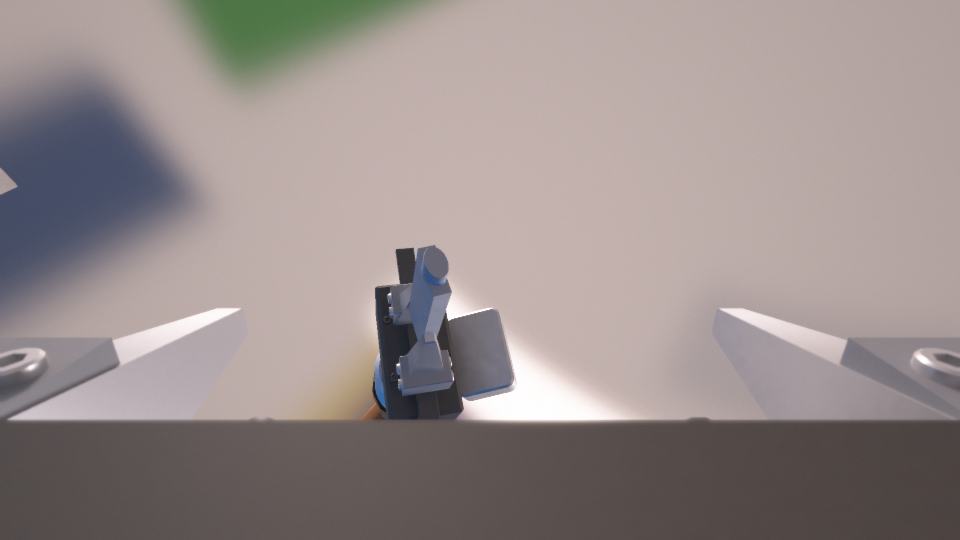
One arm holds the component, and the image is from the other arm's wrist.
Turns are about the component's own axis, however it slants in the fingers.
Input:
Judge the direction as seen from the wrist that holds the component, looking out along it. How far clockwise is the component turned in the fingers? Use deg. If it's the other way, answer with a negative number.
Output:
+8
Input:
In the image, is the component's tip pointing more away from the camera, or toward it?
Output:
Toward
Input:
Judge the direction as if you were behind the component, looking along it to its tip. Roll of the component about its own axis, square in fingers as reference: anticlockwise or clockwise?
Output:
Clockwise
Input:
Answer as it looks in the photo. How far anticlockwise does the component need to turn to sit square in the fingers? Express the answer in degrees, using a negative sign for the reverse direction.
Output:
-8
